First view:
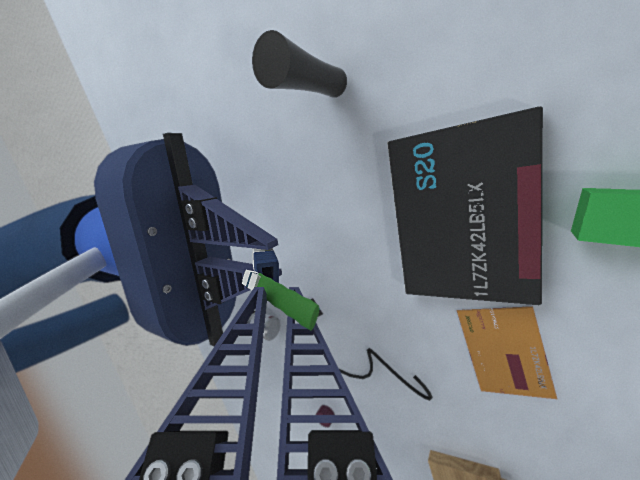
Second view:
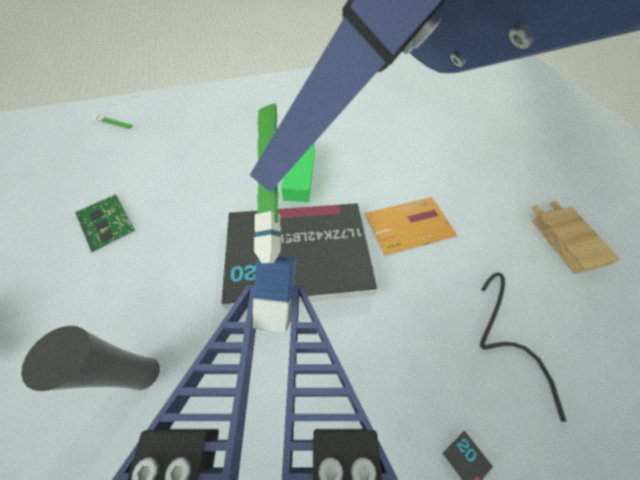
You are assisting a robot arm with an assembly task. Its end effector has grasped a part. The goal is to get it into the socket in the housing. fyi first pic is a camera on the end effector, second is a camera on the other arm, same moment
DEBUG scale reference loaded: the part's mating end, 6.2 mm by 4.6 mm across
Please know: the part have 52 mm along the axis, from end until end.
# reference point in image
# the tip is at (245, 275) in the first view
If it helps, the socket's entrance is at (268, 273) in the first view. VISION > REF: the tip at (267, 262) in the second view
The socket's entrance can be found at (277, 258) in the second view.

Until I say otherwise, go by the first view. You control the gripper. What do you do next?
Tilt the part's tail end 20 degrees to the left and 6 degrees further from the camera, pivoting on its tip. Turn it 24 degrees anticlockwise, as seen from its tail end. Move the part 10 mm to the right and 2 mm further from the camera. Then slide it straight in.
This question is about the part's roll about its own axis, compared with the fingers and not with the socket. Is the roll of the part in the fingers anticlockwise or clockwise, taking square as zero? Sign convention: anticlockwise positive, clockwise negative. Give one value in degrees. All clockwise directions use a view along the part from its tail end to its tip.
-22
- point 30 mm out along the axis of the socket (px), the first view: (279, 309)
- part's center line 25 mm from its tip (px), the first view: (271, 291)
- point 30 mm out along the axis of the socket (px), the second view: (283, 167)
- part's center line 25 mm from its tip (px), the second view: (267, 184)
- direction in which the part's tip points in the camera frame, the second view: [0.04, 0.98, -0.18]
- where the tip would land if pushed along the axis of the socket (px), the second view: (267, 265)
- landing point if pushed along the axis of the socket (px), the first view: (245, 274)
